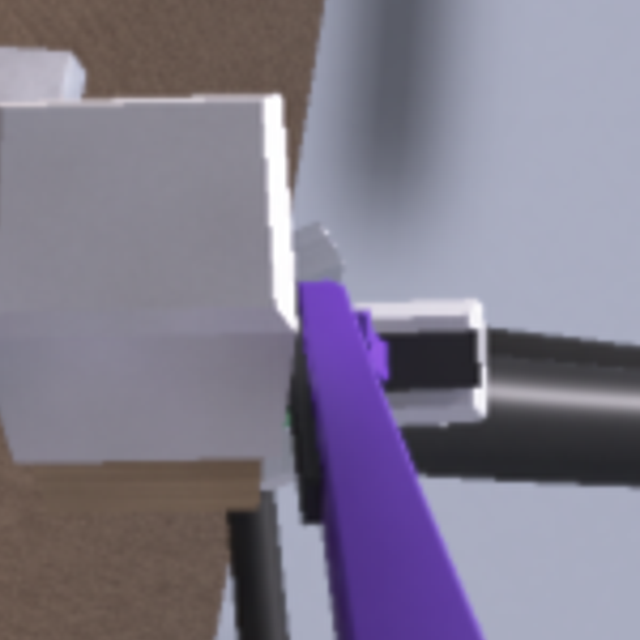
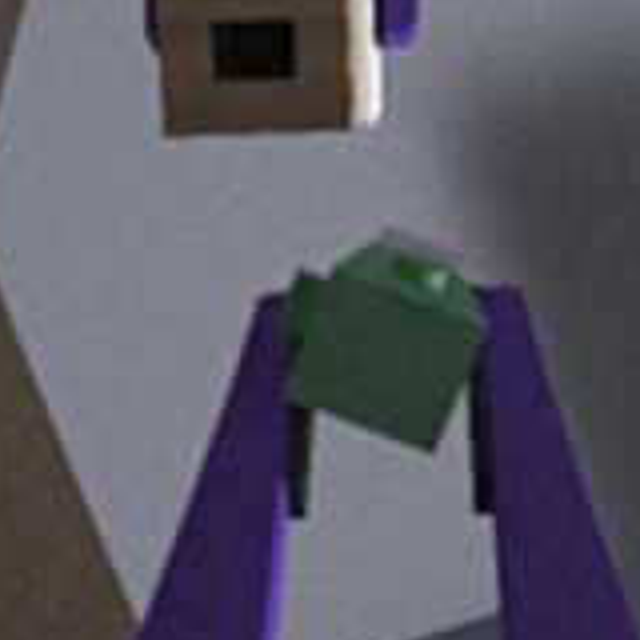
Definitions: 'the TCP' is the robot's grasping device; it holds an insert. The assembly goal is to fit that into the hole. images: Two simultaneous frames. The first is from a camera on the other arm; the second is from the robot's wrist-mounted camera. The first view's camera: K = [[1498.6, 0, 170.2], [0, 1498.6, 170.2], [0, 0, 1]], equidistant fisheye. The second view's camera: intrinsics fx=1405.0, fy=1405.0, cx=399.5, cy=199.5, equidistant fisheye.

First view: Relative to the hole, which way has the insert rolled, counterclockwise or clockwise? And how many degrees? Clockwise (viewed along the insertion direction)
23 deg clockwise
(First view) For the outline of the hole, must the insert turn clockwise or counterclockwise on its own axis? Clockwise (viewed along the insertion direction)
counterclockwise
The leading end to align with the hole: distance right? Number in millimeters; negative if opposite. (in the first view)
-18
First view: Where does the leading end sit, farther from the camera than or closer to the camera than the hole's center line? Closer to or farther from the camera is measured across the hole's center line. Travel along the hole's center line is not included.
farther
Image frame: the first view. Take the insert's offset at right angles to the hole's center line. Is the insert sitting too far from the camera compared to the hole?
Yes
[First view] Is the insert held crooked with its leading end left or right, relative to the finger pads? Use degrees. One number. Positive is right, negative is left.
3
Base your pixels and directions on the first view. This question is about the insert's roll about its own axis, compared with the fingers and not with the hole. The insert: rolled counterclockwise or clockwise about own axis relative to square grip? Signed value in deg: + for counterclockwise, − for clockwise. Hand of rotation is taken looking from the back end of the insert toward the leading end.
-23
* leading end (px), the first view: [298, 254]
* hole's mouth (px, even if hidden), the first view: [151, 427]
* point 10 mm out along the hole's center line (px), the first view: [154, 457]
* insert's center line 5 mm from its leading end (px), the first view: [294, 272]
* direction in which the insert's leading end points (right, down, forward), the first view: [0.02, -0.53, -0.85]
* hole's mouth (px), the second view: [253, 50]
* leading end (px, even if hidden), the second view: [412, 264]
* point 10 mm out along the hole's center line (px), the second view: [242, 53]
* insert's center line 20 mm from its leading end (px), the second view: [402, 301]
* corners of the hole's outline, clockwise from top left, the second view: [210, 20], [294, 17], [297, 79], [212, 82]
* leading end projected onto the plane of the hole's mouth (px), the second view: [413, 254]
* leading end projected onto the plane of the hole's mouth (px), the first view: [301, 228]
